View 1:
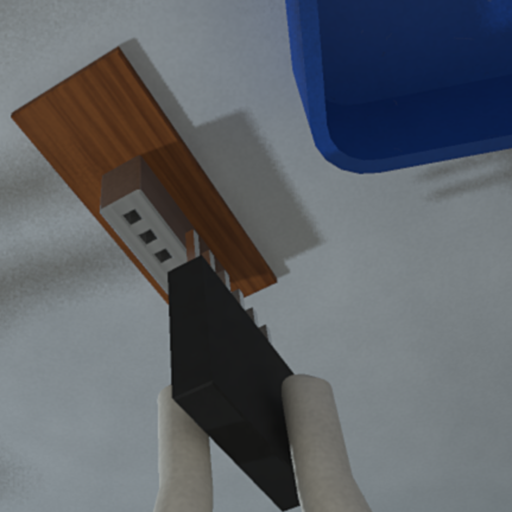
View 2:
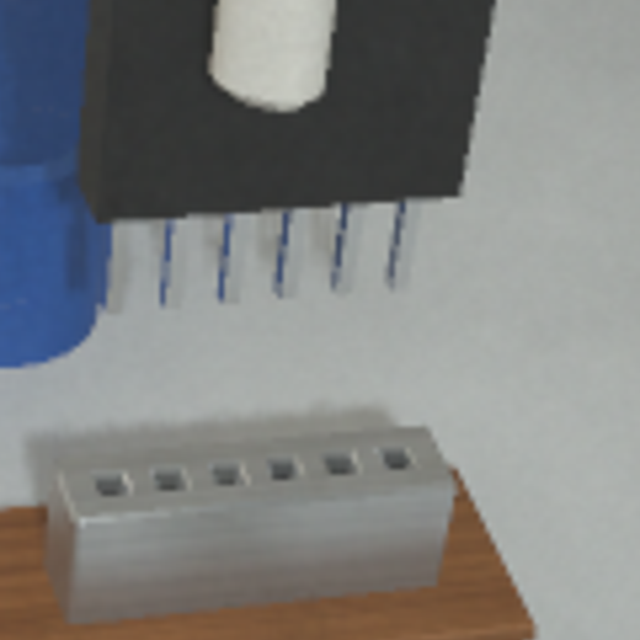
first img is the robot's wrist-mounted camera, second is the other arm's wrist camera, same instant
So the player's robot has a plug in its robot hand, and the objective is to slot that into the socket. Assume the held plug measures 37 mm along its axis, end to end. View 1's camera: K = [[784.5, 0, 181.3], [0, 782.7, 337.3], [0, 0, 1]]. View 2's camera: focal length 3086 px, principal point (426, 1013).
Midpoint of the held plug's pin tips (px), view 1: (229, 283)
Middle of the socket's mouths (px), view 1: (170, 266)
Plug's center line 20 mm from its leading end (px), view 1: (240, 367)
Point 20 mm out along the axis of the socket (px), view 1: (173, 341)
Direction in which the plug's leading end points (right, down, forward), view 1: [-0.04, -0.69, 0.72]
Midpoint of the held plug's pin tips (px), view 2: (256, 296)
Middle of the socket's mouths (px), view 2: (256, 470)
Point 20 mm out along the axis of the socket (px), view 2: (283, 274)
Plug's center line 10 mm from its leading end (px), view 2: (269, 196)
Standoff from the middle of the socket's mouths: 10.0 mm
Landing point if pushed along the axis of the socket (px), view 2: (244, 391)
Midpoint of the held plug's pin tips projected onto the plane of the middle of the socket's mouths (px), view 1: (225, 248)

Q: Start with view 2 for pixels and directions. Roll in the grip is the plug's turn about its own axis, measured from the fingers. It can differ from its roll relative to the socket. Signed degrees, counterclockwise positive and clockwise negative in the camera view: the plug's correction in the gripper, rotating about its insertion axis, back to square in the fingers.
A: -30°

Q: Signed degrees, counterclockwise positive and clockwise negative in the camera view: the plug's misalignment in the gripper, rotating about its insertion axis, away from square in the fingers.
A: 30°

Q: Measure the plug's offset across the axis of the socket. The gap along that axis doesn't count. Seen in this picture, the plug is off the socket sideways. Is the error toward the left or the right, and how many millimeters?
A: Toward the left, 2.0 mm

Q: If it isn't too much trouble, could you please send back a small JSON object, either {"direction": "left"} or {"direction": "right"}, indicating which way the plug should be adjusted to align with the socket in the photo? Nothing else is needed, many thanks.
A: {"direction": "right"}

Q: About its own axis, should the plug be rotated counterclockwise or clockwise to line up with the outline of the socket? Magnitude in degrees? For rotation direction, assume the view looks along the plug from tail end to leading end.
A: 1 deg clockwise

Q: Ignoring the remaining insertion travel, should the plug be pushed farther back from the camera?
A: No.

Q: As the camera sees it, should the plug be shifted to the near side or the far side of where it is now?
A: the near side
